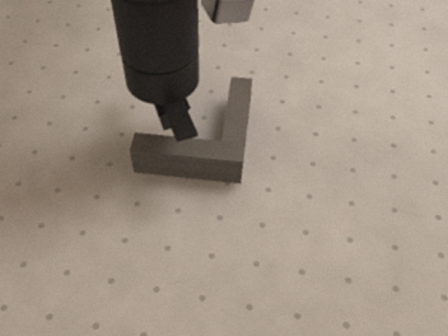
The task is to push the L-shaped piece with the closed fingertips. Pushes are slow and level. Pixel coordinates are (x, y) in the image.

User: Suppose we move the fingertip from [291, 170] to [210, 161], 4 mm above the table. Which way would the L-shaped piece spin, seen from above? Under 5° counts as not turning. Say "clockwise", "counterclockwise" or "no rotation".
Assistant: clockwise
